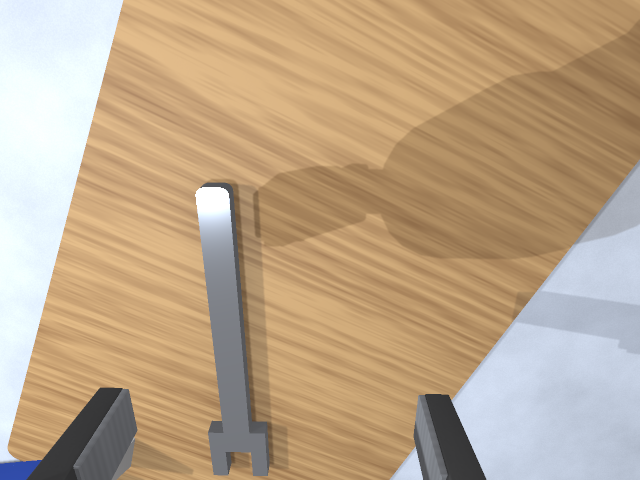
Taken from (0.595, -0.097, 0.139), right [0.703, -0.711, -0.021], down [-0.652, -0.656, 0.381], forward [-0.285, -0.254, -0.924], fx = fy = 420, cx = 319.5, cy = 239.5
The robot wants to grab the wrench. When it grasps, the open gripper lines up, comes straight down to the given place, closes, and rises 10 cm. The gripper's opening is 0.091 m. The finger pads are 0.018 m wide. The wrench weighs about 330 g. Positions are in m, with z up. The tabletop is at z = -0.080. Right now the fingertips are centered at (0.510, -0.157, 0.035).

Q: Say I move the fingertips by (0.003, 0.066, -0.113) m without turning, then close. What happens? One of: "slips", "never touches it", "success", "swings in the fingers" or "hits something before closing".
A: swings in the fingers

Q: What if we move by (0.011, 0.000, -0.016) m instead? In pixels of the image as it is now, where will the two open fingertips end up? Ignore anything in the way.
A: (170, 359) and (430, 364)

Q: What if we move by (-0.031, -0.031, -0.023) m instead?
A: (175, 450) and (395, 455)

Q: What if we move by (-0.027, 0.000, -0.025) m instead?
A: (121, 398) and (350, 403)

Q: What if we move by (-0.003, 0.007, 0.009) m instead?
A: (95, 423) and (397, 429)

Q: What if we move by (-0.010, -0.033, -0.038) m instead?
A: (221, 397) and (431, 401)

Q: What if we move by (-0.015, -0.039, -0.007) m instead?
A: (204, 472) and (449, 478)
